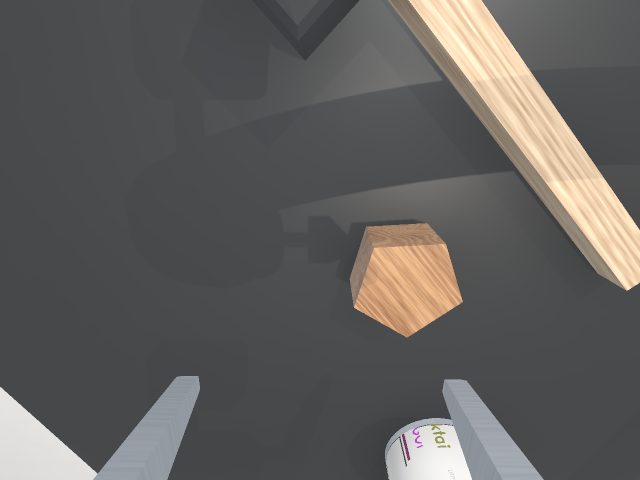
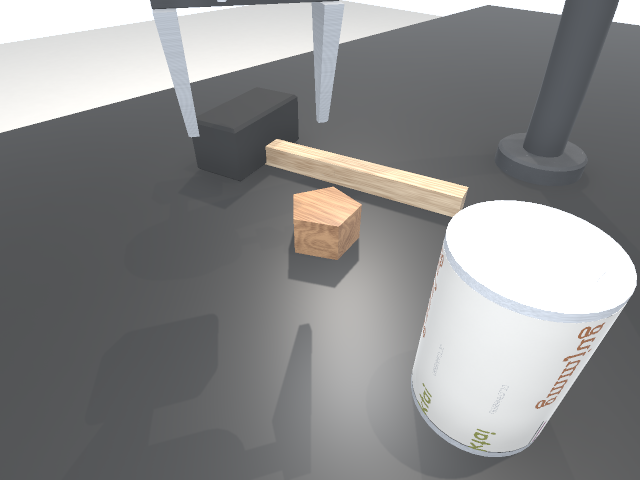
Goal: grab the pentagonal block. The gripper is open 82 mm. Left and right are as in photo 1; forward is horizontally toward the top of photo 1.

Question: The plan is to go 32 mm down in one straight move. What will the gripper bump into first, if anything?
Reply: Nothing
